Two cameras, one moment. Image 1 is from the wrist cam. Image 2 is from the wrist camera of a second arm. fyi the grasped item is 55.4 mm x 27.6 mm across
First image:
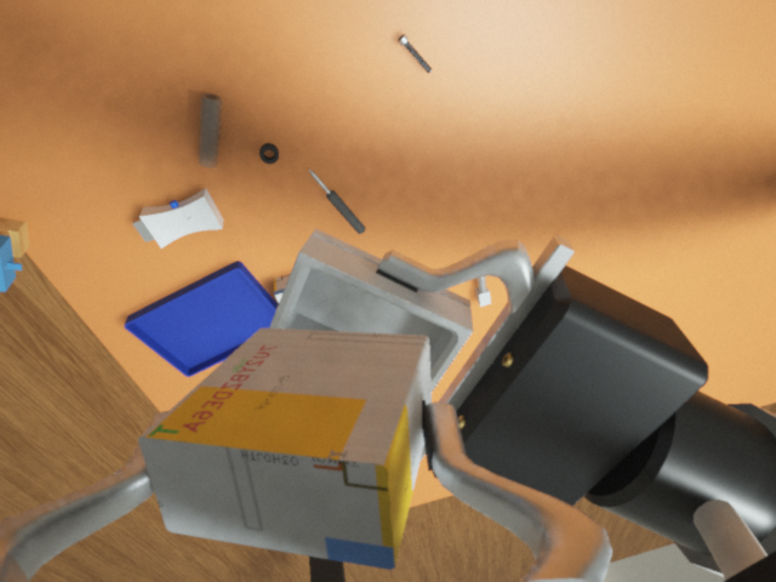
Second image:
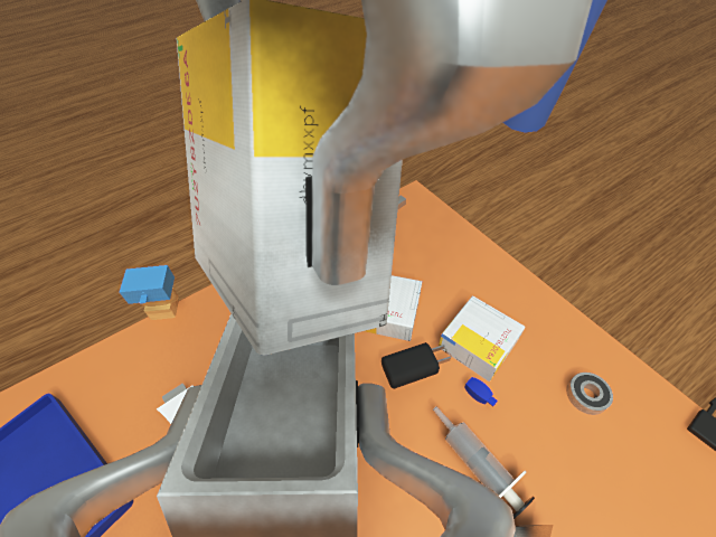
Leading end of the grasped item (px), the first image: (344, 370)
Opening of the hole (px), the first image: (366, 334)
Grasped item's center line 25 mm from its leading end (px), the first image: (314, 418)
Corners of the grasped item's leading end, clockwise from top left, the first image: (257, 327), (429, 335), (432, 414), (271, 400)
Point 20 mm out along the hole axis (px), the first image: (356, 368)
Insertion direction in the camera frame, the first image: [0.11, -0.47, 0.87]
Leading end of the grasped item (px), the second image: (277, 285)
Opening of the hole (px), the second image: (281, 371)
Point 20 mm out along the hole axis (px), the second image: (274, 308)
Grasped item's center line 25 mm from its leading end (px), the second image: (276, 181)
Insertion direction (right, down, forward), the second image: [-0.01, 0.87, 0.50]
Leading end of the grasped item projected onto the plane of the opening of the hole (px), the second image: (285, 361)
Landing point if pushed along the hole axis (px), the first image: (357, 329)

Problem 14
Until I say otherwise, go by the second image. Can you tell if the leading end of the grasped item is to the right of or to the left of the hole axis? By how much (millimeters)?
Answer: Right, 1.3 mm

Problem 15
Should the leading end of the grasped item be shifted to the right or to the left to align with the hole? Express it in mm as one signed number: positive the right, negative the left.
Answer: -1.3

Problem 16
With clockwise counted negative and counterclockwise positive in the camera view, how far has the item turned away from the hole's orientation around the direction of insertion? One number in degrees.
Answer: +29°

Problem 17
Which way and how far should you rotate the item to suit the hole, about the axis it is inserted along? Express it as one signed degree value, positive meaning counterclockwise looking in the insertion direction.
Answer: -29°

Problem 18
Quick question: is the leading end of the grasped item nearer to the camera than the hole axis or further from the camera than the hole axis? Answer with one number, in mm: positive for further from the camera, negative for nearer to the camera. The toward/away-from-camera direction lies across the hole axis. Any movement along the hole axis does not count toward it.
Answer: +3.6

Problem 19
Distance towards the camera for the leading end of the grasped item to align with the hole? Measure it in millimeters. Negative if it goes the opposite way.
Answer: +3.6

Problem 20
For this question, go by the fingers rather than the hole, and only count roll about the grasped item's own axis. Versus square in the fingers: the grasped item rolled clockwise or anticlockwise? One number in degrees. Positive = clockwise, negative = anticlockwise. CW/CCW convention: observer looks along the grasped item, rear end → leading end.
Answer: -4

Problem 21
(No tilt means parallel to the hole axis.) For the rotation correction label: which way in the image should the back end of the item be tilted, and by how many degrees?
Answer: Left, 5°

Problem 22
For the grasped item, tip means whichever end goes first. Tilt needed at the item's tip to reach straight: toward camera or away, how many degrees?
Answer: Away, 8°

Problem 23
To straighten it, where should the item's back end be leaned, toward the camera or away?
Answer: It should be leaned toward the camera.

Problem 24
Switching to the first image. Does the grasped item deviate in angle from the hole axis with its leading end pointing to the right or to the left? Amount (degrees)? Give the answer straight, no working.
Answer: Right, 8 degrees

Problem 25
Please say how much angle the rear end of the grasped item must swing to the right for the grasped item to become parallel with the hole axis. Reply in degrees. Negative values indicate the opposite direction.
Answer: +8

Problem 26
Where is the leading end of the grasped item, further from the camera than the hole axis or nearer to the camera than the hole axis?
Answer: Nearer

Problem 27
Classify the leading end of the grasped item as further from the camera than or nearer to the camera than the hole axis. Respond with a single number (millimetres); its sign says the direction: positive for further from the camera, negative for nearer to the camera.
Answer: -1.1
